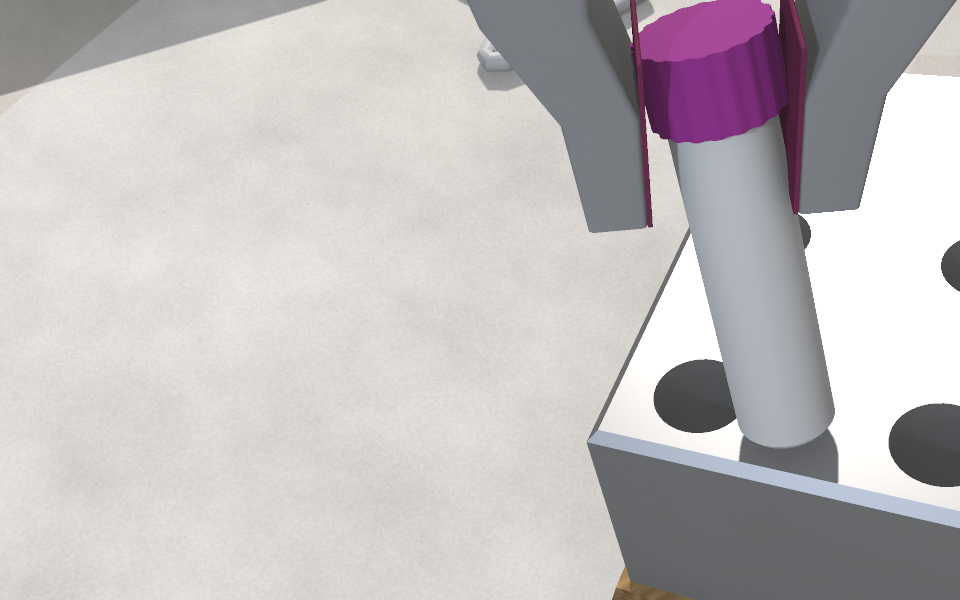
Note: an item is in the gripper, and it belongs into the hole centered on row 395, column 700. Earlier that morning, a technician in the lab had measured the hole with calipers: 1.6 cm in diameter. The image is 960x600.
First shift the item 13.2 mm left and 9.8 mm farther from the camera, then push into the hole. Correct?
Not yet. Swing the item's back end 4° right and 13° closer to the camera, pivoting on its tip. Then make that move, and slide it straight in.
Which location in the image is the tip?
x=786, y=419
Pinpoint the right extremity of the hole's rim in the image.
x=747, y=388
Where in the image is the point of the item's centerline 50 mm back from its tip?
x=727, y=147
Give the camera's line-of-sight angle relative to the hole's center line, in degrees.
39°
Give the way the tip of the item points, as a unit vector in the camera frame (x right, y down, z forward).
[0.30, 0.81, 0.51]
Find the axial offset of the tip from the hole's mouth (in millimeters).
3.0 mm
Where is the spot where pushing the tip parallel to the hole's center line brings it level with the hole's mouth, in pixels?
x=788, y=430
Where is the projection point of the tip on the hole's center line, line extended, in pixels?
x=698, y=384
